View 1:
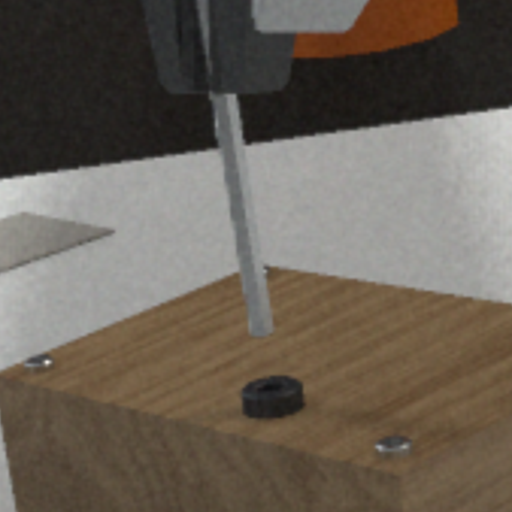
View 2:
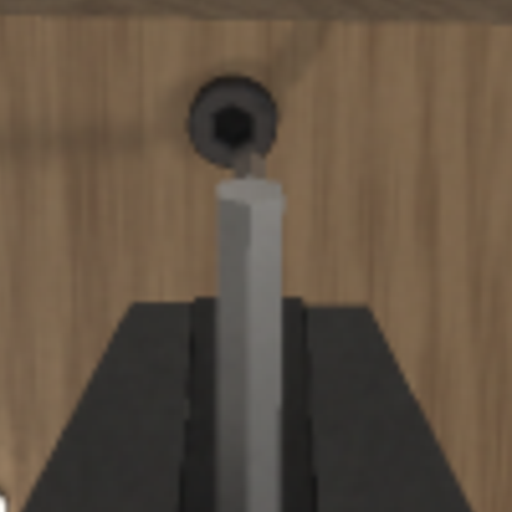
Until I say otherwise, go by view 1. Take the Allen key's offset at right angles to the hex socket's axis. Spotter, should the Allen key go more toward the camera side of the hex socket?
Yes

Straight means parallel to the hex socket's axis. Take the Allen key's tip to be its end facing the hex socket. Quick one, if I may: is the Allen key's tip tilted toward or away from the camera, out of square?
Toward

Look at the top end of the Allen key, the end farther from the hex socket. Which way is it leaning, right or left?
Left

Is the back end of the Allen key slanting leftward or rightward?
It slants leftward.

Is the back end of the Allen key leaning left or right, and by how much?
Left, 2°
